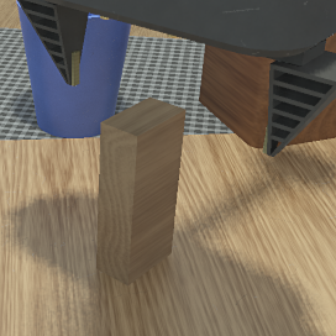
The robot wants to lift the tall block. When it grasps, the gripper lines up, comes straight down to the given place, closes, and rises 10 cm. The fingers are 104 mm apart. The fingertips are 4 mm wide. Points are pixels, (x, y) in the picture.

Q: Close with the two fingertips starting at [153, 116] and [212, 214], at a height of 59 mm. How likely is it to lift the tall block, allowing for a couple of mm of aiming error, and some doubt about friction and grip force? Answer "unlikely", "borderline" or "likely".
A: unlikely
